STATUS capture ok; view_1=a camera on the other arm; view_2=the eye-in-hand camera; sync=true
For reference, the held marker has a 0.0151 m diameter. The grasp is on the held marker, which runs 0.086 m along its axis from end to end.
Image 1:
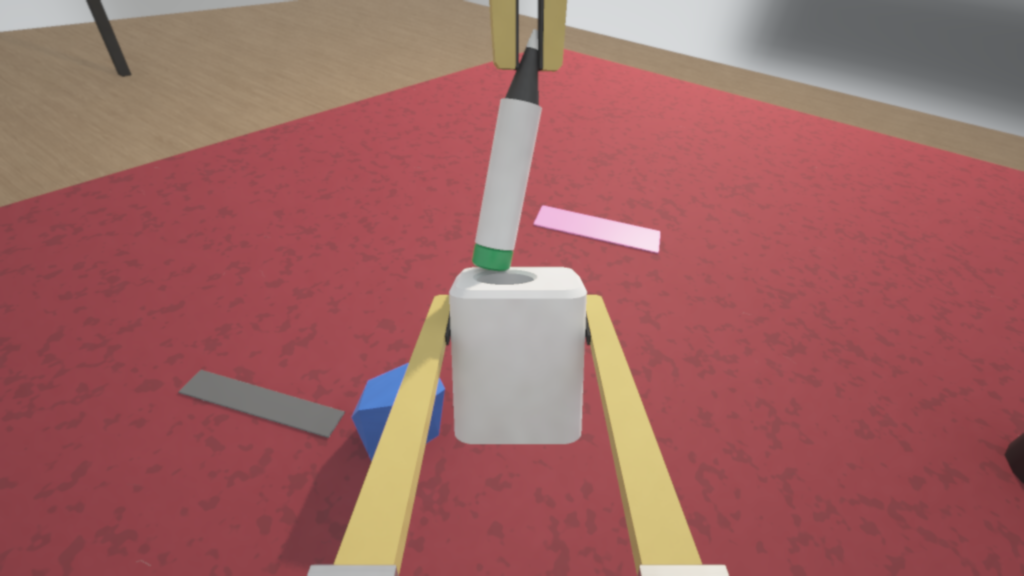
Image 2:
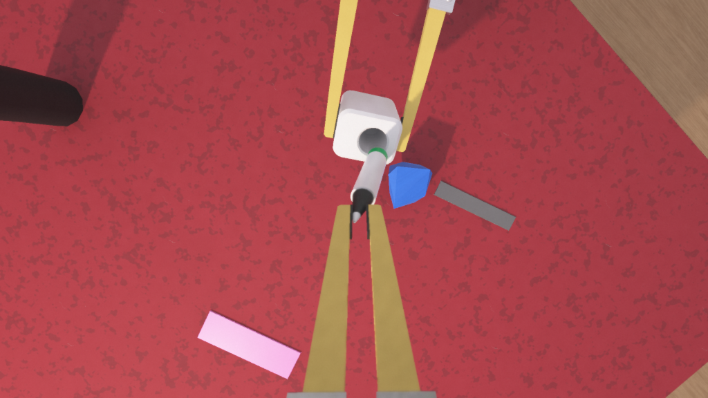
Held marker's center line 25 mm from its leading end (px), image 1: [502, 202]
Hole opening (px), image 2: [373, 142]
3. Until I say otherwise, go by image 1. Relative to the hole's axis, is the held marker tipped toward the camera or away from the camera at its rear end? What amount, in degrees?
Away, 2.1°
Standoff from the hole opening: 1.5 mm
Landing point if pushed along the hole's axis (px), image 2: [377, 155]
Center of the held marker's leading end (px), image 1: [490, 266]
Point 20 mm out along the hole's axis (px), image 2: [374, 153]
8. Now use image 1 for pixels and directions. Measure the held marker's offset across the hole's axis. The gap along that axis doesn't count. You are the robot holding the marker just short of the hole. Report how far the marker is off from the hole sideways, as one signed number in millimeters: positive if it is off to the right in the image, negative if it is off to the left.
-5.6 mm
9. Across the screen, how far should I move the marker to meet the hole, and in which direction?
5.6 mm to the right
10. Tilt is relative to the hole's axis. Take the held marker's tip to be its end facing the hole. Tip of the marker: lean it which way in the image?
Right
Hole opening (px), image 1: [505, 276]
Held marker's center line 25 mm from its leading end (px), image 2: [372, 171]
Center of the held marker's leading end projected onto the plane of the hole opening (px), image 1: [490, 270]
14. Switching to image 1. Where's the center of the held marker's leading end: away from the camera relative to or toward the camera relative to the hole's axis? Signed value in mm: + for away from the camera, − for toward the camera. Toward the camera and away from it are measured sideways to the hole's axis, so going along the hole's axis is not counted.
9.9
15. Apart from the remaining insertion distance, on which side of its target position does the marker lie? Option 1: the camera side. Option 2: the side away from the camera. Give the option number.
2
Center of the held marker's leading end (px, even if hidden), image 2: [377, 156]
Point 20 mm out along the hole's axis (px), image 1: [504, 222]
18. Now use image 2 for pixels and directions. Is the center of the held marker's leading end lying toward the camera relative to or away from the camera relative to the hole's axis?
Away
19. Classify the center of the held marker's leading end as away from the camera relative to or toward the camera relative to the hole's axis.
Away
